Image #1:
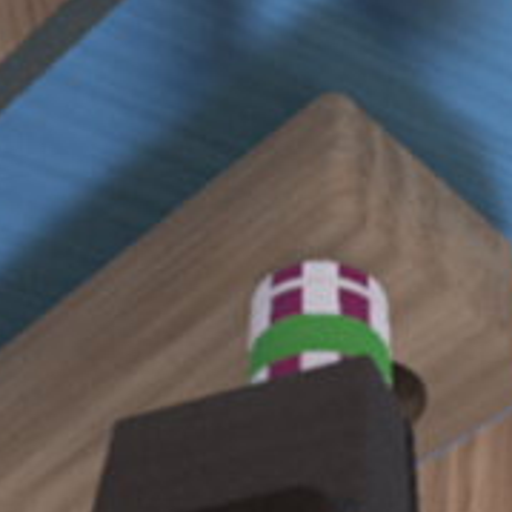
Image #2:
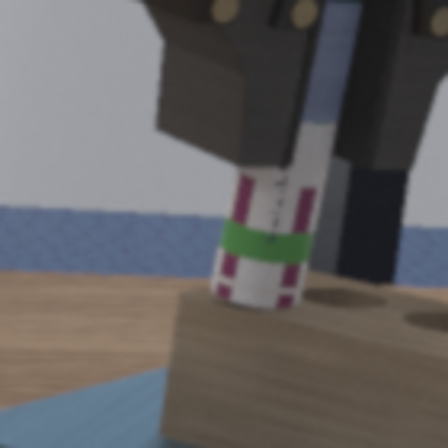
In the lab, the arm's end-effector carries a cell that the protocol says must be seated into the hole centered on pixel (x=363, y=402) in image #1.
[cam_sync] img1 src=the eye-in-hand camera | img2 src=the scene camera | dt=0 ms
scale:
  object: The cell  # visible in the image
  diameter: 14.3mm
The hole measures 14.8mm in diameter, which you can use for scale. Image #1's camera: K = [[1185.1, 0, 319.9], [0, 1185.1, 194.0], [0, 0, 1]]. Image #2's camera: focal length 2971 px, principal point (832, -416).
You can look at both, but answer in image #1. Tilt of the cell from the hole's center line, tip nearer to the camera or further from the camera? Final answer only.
Nearer

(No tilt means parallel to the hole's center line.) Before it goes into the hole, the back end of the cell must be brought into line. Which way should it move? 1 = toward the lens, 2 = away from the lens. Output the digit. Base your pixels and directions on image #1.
1

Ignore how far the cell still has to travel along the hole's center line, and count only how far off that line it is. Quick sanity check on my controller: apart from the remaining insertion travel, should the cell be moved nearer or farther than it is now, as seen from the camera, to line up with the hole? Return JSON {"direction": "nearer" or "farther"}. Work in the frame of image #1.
{"direction": "farther"}

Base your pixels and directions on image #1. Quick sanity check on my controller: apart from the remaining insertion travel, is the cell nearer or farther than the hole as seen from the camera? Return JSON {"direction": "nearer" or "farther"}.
{"direction": "nearer"}

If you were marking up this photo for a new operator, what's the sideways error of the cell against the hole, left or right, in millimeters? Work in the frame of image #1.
Left, 4 mm

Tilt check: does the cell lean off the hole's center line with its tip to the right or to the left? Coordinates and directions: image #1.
Right

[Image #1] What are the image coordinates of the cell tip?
(319, 306)

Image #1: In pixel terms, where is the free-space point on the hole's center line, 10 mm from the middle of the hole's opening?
(369, 472)

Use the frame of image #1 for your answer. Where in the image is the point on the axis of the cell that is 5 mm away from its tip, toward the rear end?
(319, 342)

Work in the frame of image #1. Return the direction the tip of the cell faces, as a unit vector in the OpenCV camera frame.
[0.00, -0.67, 0.74]

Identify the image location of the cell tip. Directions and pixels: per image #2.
(254, 297)

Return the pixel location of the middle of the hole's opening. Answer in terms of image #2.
(342, 297)

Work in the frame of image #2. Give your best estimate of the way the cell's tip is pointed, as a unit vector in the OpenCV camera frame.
[-0.20, 0.98, -0.03]

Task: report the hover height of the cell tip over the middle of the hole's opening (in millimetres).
1

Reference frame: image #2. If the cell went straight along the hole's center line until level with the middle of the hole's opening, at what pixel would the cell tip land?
(253, 301)

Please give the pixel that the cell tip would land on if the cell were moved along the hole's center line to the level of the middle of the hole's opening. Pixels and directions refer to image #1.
(319, 302)
